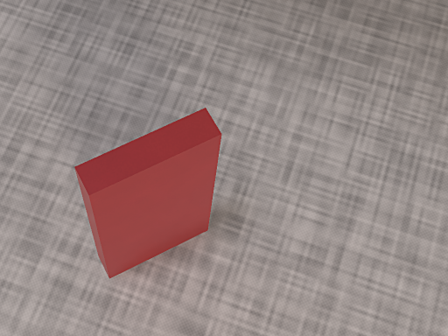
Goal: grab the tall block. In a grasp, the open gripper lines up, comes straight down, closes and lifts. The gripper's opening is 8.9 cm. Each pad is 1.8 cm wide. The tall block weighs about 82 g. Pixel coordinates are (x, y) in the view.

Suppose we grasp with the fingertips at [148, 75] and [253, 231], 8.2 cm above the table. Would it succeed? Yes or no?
Yes
